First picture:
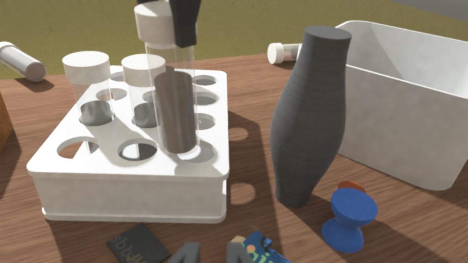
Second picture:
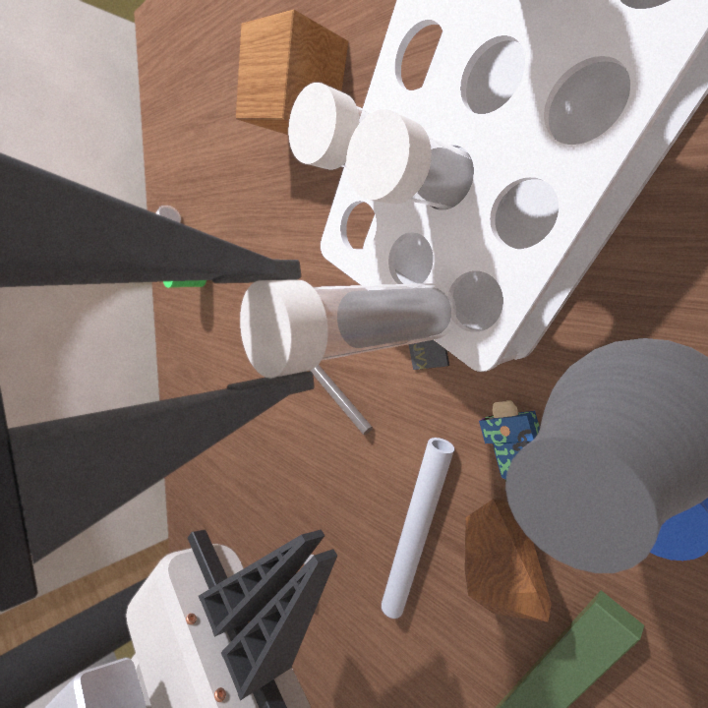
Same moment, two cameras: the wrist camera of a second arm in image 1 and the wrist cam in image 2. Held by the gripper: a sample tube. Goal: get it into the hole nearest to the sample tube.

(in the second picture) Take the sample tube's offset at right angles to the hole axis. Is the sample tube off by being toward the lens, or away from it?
Away from the lens, 12.8 mm.
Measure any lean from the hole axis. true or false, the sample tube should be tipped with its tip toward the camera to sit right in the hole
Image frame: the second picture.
false
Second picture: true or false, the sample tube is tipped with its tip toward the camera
true
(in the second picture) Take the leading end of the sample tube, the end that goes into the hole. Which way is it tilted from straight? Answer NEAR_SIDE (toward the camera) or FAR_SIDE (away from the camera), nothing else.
NEAR_SIDE
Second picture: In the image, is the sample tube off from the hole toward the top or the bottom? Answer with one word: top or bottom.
bottom
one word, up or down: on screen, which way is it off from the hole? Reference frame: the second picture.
down
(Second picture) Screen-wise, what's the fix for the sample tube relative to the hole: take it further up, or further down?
Take it further up on the screen.
